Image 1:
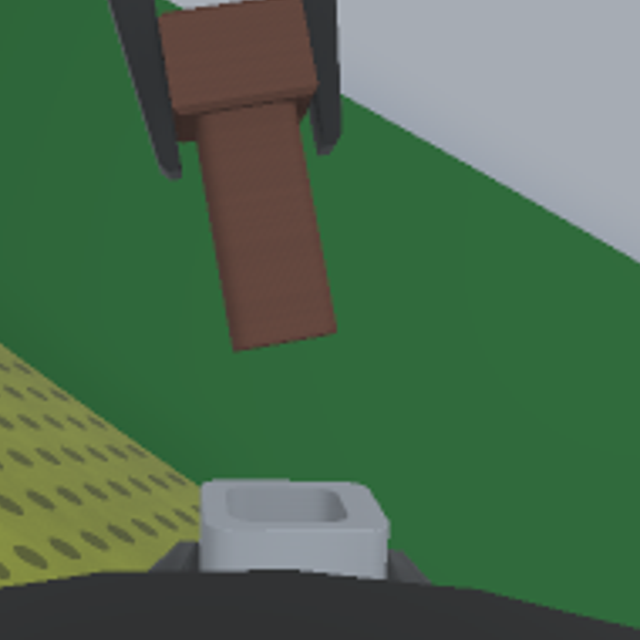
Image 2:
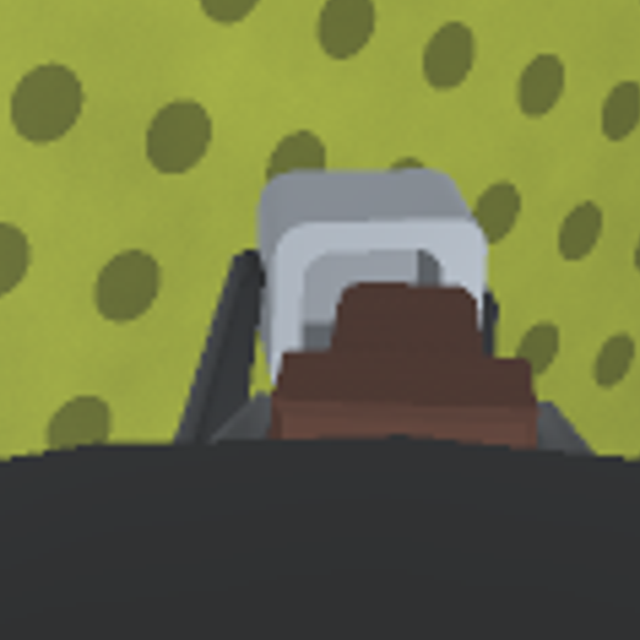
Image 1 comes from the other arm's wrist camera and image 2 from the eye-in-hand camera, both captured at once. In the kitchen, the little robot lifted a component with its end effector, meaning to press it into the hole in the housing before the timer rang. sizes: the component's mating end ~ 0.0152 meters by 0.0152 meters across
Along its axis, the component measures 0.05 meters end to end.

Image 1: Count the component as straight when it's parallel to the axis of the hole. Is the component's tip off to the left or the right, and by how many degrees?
The right, 13.0°
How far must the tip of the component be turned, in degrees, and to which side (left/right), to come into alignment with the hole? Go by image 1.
13.0 degrees, left
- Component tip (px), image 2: (406, 349)
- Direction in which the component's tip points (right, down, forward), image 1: [0.18, 0.97, -0.13]
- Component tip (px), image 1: (284, 343)
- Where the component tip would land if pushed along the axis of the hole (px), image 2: (370, 261)
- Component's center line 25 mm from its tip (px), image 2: (403, 427)
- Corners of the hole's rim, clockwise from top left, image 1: (224, 486), (335, 488), (352, 522), (229, 521)
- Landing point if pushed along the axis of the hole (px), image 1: (277, 490)
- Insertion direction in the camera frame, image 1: [-0.05, 1.00, 0.02]
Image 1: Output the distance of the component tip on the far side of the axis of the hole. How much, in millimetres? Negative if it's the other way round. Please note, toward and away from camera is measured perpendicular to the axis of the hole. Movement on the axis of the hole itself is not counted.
+7.0
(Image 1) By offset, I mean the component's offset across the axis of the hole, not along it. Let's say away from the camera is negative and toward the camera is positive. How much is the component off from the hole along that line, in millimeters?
-7.0 mm
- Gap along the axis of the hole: 22.8 mm
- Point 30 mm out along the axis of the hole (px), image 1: (294, 301)
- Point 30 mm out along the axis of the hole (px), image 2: (420, 438)
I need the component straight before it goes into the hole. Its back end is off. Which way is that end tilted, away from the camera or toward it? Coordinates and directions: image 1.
Away from the camera.
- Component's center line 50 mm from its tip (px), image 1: (226, 24)
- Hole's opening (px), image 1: (285, 503)
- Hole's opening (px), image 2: (371, 314)
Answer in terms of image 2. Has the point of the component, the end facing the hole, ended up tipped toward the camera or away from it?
Away from it
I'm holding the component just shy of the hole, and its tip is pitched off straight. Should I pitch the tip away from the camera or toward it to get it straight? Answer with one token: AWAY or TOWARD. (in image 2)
TOWARD
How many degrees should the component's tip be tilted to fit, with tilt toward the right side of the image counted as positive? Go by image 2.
-7.2°
